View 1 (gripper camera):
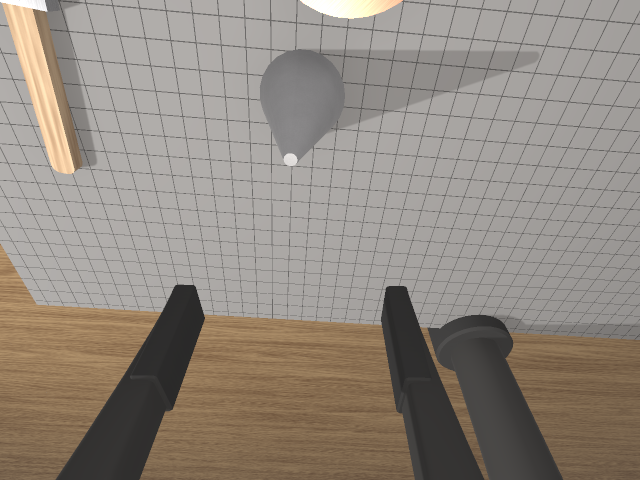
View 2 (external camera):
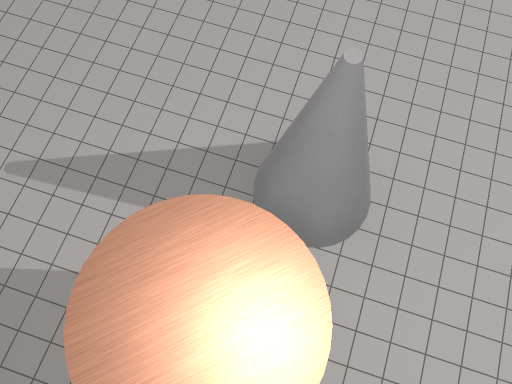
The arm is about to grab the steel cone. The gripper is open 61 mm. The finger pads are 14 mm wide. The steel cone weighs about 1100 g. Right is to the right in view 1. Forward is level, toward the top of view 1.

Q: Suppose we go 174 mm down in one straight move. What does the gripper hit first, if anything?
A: The can
